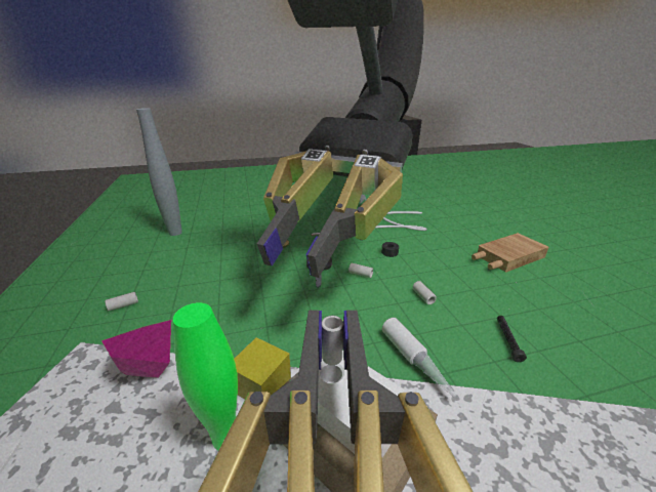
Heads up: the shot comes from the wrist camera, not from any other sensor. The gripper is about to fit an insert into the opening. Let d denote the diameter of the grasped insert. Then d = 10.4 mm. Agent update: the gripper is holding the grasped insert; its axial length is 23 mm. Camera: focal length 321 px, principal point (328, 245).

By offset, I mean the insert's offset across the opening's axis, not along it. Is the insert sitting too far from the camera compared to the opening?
No
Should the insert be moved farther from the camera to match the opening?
Yes
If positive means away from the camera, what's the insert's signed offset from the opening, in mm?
-5 mm
